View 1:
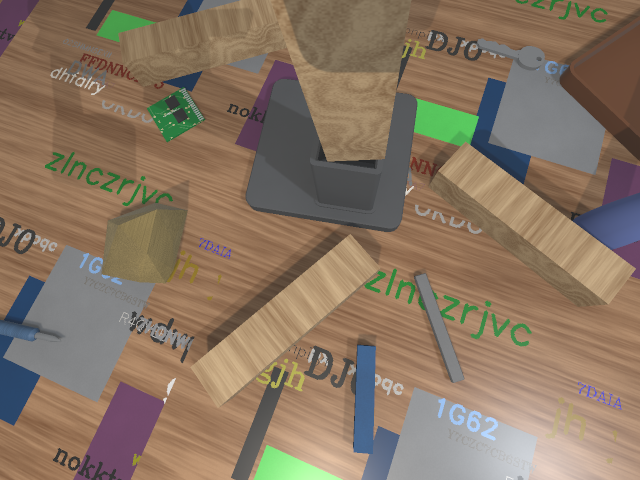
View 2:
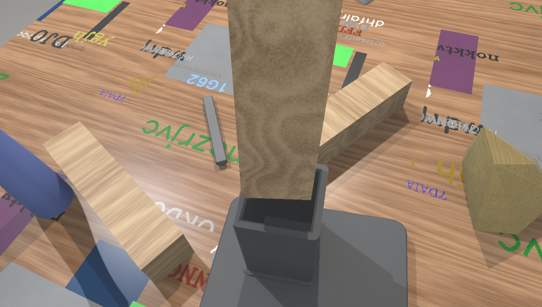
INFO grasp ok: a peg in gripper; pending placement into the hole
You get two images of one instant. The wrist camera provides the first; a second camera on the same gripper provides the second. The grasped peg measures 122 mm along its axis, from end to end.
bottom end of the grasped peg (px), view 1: [355, 132]
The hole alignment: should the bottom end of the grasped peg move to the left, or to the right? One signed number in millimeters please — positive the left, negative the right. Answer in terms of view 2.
-2
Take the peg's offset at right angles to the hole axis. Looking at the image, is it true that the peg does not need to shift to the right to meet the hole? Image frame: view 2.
No
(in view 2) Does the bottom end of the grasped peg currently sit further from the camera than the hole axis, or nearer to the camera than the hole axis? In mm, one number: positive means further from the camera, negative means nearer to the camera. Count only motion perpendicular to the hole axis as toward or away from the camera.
+4
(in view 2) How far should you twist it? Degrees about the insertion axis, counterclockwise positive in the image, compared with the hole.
-10
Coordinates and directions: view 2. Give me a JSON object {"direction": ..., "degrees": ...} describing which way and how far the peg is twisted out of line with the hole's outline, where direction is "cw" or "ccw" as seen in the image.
{"direction": "ccw", "degrees": 10}
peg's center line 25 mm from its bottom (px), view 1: [353, 110]
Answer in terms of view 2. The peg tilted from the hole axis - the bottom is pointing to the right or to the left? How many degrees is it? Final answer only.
left, 4 degrees
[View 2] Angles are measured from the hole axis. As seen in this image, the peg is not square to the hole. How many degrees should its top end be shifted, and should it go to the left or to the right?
4 degrees, to the left
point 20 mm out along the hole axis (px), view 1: [351, 115]
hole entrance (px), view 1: [350, 137]
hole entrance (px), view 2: [282, 193]
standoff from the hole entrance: 11 mm
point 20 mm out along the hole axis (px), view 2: [280, 169]
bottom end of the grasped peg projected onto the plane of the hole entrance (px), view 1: [354, 144]
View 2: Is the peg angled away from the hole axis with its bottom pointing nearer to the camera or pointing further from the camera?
nearer
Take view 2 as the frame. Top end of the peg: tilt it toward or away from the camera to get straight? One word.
toward
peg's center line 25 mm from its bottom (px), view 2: [278, 129]
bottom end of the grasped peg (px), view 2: [276, 172]
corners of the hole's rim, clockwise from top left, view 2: [257, 161], [319, 170], [310, 230], [241, 218]
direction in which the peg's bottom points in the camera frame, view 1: [0.12, 0.11, 0.99]
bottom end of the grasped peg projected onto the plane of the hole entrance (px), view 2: [277, 185]
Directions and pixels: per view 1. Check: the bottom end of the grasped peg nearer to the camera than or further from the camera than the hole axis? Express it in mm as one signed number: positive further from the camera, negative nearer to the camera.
-4
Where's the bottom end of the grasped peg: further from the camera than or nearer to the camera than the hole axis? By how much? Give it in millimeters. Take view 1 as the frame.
nearer, 4 mm
